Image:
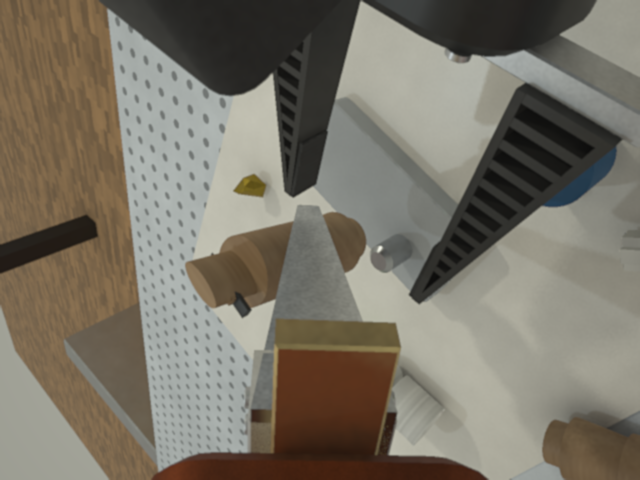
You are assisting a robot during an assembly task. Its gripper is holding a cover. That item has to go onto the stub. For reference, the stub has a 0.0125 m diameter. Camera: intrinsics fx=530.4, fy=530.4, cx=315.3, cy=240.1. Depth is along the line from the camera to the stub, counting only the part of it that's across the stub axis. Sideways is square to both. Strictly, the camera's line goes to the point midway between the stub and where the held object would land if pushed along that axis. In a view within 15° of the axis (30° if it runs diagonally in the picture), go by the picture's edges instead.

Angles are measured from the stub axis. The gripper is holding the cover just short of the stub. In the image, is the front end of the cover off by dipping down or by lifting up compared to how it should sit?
down

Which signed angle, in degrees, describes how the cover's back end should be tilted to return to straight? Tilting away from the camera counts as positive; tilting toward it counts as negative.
+8.5°

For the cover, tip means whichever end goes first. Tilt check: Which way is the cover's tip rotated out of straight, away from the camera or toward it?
The tip is rotated 8.5° away from the camera.

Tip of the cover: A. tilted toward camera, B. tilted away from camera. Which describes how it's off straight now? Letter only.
B

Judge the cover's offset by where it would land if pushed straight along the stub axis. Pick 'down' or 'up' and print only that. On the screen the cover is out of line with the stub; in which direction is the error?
up
